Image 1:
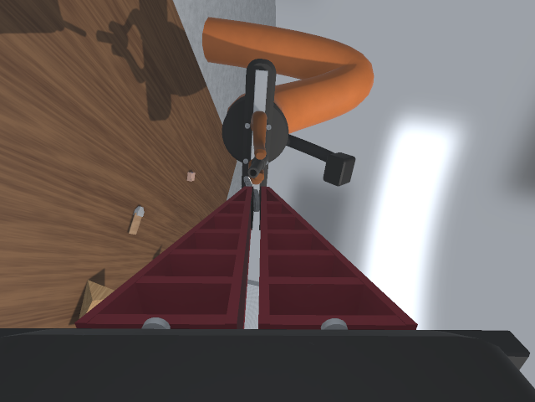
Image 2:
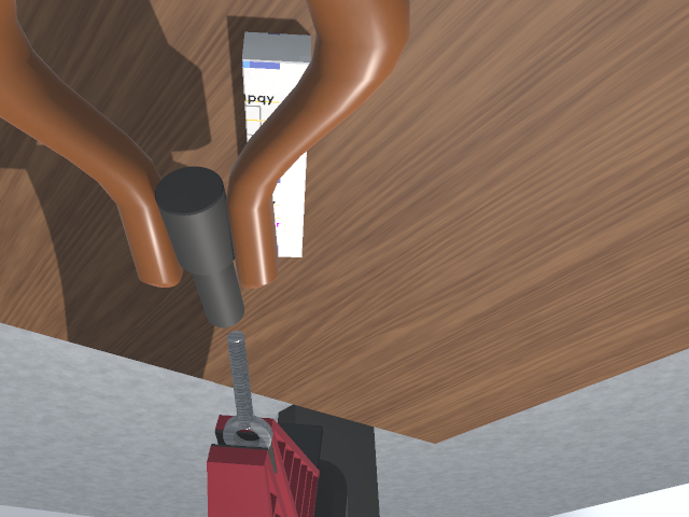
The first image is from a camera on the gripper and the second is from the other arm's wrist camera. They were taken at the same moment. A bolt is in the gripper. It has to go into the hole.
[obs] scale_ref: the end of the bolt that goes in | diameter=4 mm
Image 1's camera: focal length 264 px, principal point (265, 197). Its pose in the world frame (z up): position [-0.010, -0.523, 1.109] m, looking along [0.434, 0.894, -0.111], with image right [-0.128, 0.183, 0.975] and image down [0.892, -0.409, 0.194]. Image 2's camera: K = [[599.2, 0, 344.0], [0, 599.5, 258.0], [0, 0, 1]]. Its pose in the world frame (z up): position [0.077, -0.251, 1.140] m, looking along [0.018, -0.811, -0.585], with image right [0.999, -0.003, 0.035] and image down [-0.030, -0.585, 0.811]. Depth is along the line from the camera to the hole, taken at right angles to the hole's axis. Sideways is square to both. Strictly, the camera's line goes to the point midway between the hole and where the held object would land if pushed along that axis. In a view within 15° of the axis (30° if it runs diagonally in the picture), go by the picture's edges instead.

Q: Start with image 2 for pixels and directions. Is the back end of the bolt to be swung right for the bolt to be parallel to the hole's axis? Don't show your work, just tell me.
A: yes

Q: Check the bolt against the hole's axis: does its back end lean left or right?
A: left

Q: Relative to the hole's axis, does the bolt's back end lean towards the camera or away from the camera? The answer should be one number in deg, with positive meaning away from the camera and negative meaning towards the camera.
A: -21

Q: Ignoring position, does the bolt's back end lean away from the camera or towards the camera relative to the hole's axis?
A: towards

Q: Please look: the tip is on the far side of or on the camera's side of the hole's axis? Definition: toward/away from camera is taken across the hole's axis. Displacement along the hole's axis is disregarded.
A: far side

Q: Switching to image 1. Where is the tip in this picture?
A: (246, 178)

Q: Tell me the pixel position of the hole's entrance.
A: (252, 172)

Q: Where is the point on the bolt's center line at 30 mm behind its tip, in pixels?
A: (255, 199)

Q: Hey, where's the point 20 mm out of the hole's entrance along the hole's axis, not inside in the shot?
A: (246, 183)

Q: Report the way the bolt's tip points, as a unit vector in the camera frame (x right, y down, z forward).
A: [-0.22, -0.44, 0.87]

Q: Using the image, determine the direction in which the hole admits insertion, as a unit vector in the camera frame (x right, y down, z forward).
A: [0.15, -0.41, 0.90]

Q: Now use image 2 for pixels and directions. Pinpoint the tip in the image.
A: (235, 335)

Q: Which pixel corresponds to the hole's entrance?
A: (225, 312)

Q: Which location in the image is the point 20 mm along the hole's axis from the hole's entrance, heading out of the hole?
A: (239, 359)

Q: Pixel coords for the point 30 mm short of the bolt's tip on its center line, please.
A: (247, 432)

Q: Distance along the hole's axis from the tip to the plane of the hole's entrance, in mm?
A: 12 mm

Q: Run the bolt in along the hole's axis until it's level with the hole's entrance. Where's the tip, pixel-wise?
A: (226, 305)

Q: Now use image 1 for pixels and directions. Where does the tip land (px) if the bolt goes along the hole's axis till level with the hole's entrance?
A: (250, 172)
